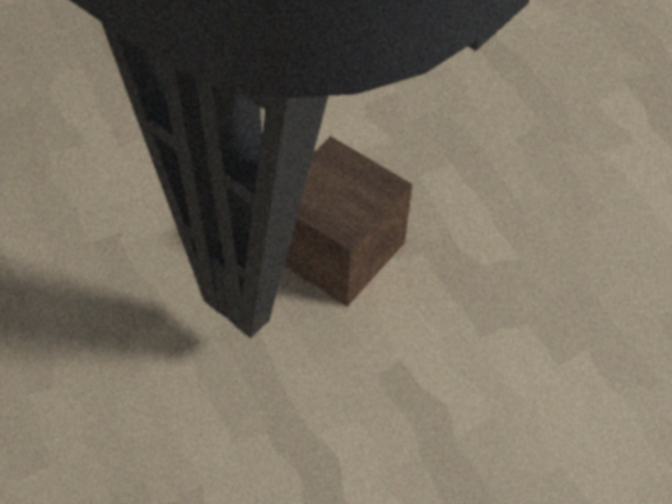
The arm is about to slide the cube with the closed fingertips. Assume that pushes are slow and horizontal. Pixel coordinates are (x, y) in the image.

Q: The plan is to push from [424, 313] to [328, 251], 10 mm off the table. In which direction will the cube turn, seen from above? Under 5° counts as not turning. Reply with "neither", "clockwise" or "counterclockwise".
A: clockwise
